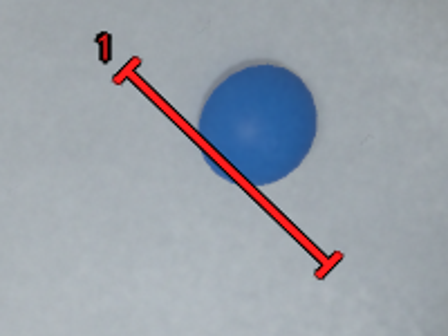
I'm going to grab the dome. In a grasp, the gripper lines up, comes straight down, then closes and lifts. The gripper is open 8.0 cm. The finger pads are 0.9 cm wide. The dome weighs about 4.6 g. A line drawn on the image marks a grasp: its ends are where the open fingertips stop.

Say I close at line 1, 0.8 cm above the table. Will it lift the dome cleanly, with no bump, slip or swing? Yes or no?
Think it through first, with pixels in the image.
Open fingertips: (126, 70) and (328, 265)
Way in: clear.
The fingers overlap it by 0.6 cm from their tips.
They meet a corner or a slope.
That's too steep for friction to hold.
Answer: No
